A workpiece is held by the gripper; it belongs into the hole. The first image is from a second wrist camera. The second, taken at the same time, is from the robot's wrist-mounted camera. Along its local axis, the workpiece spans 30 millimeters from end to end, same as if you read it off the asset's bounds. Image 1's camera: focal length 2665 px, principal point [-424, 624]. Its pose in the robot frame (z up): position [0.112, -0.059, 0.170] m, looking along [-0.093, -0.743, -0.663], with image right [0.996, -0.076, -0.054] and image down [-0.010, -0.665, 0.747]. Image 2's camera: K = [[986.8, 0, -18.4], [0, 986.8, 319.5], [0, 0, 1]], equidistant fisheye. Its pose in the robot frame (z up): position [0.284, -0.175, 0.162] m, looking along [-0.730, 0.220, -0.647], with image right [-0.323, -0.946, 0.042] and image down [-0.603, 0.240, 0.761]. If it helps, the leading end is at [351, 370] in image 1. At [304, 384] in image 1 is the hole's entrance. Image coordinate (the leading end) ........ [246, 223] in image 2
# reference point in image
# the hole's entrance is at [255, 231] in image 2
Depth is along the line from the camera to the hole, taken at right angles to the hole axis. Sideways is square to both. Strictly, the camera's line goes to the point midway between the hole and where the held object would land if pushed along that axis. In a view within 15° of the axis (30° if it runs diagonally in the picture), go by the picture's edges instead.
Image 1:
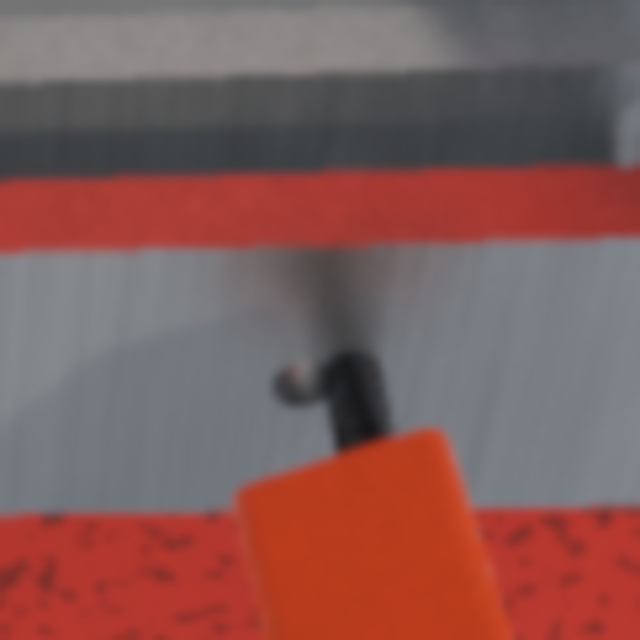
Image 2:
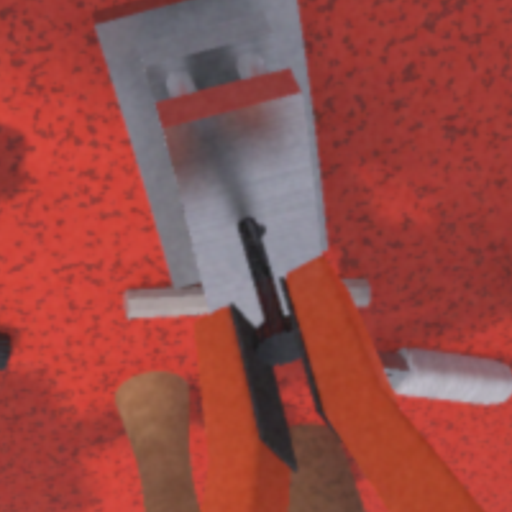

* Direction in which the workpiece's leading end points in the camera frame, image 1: [0.07, -0.74, 0.67]
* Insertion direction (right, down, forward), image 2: [-0.04, -0.76, 0.65]
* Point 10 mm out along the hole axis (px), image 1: [323, 489]
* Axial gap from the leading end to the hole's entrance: 0.2 mm
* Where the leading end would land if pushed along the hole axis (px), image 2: [246, 222]
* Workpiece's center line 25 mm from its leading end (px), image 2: [276, 327]
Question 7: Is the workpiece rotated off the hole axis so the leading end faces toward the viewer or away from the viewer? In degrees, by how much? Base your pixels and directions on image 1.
Away, 1 degree
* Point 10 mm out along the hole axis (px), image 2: [267, 270]
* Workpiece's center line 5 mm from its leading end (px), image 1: [360, 421]
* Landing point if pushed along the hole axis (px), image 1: [350, 368]
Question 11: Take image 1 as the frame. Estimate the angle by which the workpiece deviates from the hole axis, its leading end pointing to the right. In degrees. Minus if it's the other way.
1
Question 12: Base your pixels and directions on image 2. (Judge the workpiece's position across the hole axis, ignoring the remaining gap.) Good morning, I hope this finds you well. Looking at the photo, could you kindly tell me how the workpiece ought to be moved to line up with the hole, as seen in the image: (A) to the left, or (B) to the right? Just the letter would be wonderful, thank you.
B
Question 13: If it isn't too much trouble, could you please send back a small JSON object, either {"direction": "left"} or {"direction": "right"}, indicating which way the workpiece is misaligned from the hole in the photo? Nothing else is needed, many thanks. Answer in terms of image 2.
{"direction": "left"}
